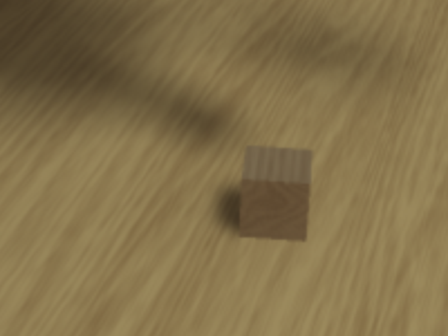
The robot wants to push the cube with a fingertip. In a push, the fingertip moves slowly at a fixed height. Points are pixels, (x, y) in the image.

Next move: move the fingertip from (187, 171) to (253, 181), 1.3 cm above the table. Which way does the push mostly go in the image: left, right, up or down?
right

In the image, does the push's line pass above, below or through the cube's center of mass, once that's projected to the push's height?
Through it

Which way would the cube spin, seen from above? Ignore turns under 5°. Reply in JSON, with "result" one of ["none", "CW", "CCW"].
{"result": "none"}
